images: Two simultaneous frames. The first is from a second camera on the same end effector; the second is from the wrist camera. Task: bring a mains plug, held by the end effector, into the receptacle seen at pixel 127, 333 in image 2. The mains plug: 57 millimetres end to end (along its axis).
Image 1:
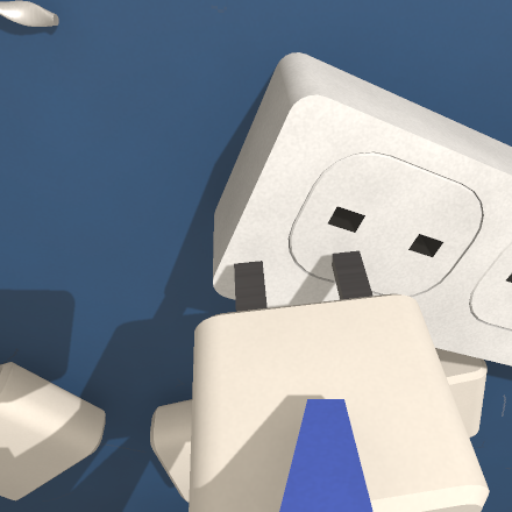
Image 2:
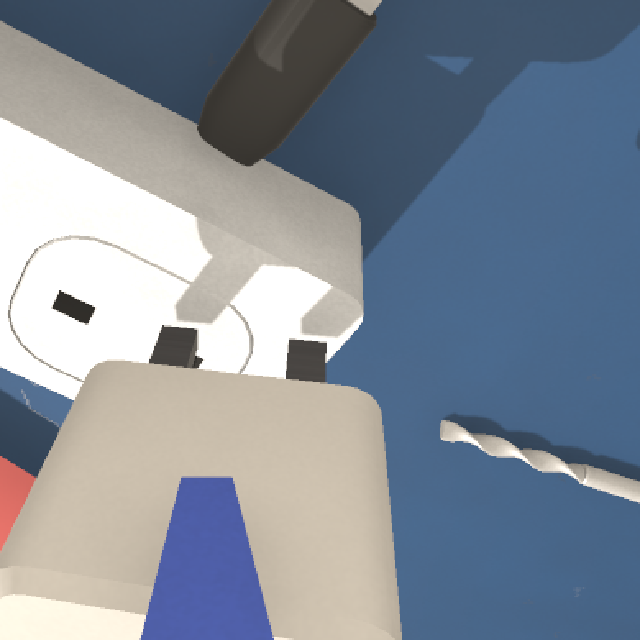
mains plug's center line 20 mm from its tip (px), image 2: (228, 419)
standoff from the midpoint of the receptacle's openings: 2.5 mm
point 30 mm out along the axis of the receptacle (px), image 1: (430, 326)
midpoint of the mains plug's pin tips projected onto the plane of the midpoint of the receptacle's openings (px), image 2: (244, 331)
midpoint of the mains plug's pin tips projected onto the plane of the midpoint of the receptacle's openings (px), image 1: (296, 255)
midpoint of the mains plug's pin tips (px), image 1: (297, 261)

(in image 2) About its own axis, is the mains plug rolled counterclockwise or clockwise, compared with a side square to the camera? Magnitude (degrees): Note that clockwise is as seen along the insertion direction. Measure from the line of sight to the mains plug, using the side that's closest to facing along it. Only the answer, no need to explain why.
6° counterclockwise

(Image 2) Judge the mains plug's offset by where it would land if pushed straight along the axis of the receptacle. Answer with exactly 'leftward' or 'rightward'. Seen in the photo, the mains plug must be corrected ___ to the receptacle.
leftward

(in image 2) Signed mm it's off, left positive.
-20.2 mm
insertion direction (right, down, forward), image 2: [0.17, -0.57, 0.80]

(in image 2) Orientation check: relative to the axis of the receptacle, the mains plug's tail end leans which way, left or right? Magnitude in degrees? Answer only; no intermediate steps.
1° left
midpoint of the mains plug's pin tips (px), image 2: (242, 341)
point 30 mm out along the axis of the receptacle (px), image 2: (78, 468)
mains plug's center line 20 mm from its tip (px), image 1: (309, 333)
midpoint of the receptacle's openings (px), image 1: (387, 233)

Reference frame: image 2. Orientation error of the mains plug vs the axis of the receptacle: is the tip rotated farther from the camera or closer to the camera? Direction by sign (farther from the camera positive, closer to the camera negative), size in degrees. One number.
7

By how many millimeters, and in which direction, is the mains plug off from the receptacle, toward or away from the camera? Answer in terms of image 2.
8.2 mm toward the camera

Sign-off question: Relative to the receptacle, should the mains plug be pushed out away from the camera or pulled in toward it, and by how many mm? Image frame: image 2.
Out away from the camera, 8.2 mm

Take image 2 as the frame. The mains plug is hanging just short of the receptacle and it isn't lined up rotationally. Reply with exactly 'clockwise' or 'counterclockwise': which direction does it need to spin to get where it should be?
clockwise
